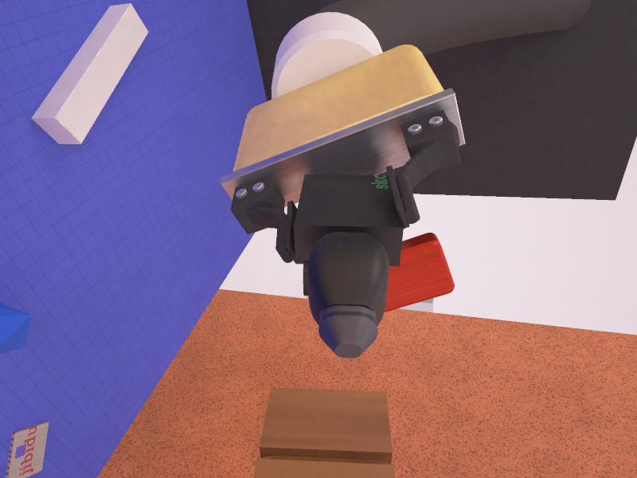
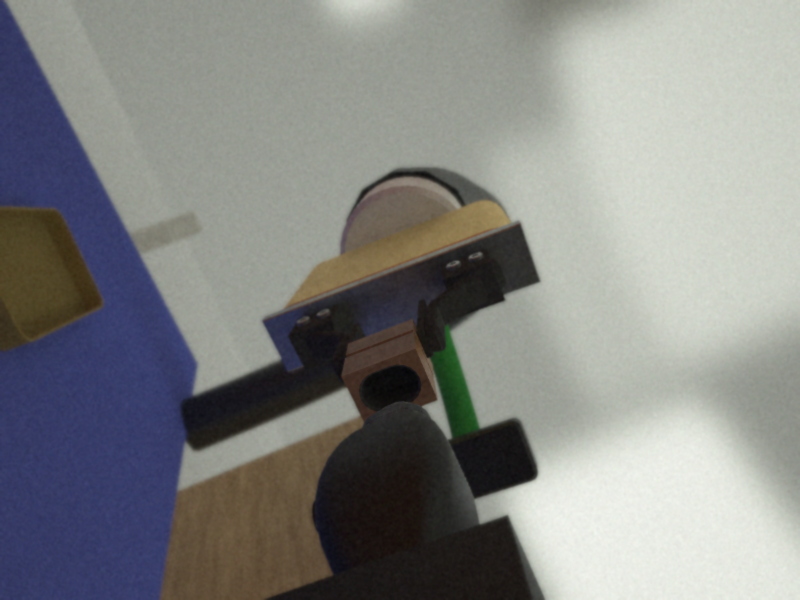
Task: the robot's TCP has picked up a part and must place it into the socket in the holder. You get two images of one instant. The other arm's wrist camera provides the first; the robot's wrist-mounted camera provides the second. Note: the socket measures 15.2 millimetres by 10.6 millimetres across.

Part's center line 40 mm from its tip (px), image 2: (399, 558)
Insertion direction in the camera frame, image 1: [-0.06, 0.50, -0.87]
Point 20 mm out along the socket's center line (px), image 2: (389, 430)
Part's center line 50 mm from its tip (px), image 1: (347, 242)
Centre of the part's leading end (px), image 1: (348, 351)
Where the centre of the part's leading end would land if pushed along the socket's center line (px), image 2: (396, 366)
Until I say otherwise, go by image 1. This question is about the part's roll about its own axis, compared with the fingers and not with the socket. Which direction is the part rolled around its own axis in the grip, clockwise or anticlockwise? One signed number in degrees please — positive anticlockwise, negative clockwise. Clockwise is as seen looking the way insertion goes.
22
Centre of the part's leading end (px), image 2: (396, 412)
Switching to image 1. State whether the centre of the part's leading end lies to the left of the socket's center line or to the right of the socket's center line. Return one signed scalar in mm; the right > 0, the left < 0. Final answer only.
3.9
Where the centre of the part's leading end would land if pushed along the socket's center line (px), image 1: (348, 437)
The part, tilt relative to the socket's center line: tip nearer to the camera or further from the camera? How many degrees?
Further, 1 degree
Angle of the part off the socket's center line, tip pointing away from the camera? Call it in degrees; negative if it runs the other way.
1
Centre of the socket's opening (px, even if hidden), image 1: (328, 419)
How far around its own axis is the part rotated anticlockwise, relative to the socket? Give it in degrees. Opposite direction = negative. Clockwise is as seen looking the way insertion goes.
1
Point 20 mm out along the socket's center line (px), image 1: (331, 343)
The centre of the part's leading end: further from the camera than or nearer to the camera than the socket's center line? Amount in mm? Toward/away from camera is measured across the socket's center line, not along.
Further, 5.2 mm
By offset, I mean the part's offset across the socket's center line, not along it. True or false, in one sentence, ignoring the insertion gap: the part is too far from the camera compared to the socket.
True, it is too far from the camera.
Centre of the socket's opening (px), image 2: (390, 388)
